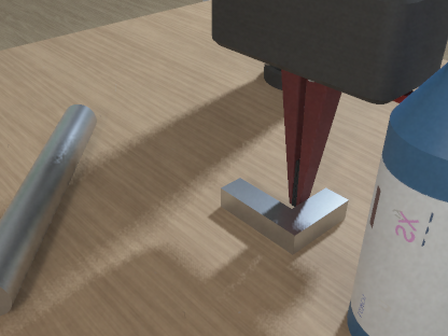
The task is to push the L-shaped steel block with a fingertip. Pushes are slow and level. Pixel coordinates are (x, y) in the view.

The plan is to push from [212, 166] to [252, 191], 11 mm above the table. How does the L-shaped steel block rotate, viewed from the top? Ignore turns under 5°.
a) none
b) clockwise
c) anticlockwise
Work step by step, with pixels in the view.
In the view, it goes mostly right.
The center of mass is at [283, 213].
The push's line passes through the center of mass.
Pushing right, through the center of mass, slides it with almost no turn.
Answer: a
